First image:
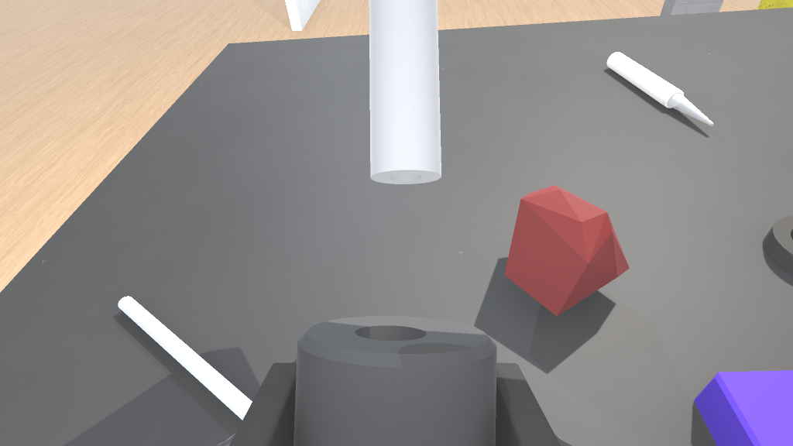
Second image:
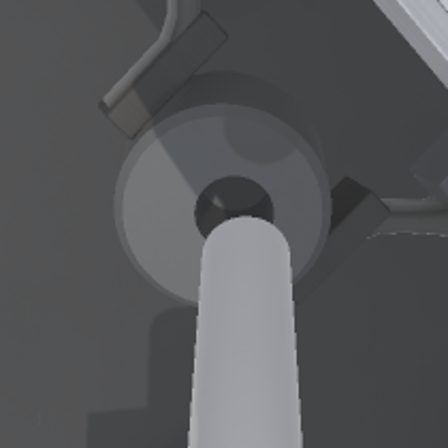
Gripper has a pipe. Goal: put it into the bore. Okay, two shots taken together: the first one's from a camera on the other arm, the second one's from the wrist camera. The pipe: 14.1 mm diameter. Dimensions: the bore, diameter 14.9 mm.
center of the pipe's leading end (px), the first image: [405, 177]
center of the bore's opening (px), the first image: [390, 332]
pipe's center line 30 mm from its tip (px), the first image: [403, 34]
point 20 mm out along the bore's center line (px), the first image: [393, 235]
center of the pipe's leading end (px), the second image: [246, 256]
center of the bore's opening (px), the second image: [234, 214]
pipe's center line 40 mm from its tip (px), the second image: [245, 393]
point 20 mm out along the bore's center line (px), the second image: [233, 256]
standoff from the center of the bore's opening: 31.5 mm
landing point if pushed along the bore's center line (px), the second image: [245, 188]
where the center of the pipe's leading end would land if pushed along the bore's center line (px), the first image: [401, 338]

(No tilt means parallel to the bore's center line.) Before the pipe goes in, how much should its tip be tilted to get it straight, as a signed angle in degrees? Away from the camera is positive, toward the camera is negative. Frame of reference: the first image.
+2°

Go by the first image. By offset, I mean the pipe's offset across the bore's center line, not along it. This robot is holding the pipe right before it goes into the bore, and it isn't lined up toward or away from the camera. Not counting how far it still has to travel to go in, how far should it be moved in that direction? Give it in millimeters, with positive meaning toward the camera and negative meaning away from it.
-4.9 mm

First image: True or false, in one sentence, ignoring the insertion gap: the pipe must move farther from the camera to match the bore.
True, it must move farther from the camera.
